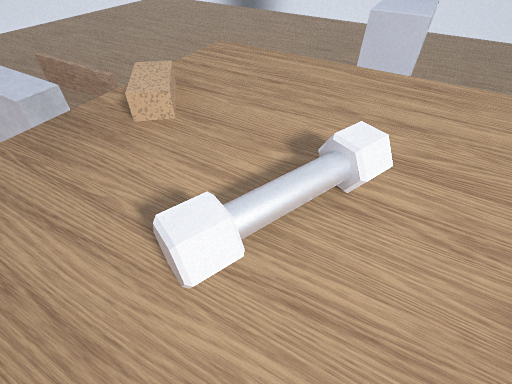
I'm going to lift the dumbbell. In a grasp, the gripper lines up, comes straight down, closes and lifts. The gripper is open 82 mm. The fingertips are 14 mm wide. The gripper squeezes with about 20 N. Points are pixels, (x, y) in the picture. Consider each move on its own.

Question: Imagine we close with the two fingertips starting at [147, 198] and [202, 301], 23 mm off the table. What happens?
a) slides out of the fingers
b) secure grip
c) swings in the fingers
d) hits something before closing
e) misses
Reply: a

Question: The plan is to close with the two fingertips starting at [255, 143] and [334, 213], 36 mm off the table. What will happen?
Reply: The fingers miss it, and close on air.
